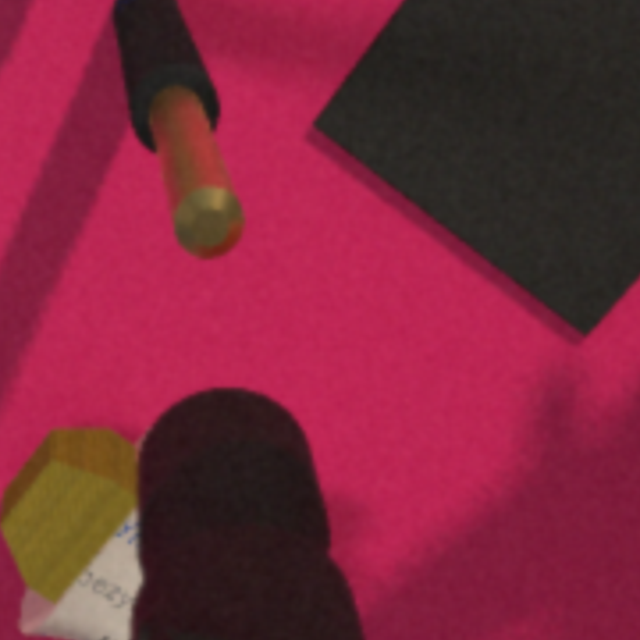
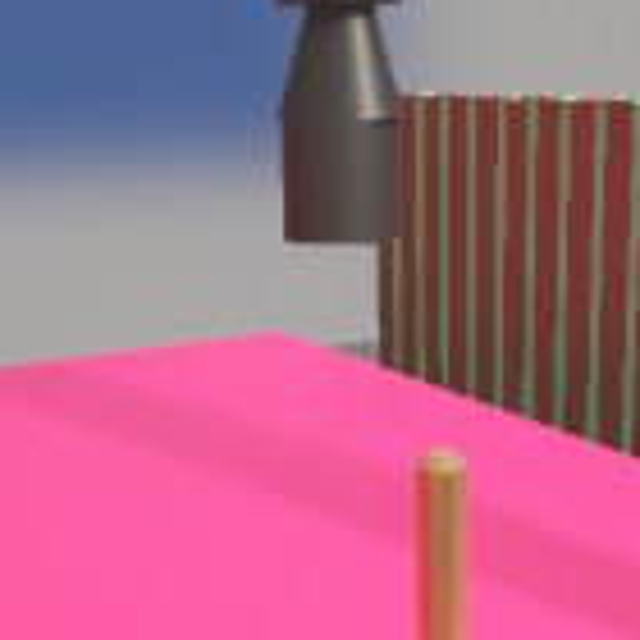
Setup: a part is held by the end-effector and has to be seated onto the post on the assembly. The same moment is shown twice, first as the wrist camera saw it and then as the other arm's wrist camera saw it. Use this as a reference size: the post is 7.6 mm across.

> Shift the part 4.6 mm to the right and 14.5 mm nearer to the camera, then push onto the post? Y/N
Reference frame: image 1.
No. Tilt the part's rear end 2° to the right, pivoting on its leading end. Then make that move, and guide it straight on.
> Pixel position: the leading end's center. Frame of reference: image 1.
x=224, y=470
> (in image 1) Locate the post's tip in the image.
x=210, y=227
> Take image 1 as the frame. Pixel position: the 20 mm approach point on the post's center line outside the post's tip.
x=226, y=279
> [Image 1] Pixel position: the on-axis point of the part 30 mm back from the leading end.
x=241, y=615
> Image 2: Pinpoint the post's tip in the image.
x=441, y=453
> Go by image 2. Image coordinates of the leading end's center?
x=341, y=239
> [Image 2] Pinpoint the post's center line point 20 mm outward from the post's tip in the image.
x=441, y=316
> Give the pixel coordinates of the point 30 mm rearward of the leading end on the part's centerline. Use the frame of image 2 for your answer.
x=339, y=18
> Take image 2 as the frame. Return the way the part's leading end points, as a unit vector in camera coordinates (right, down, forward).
[0.01, 0.96, 0.27]
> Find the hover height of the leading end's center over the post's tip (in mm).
30.2 mm
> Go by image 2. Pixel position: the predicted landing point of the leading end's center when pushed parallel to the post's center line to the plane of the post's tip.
x=346, y=443
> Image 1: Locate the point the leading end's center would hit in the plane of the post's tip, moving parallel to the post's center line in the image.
x=201, y=367
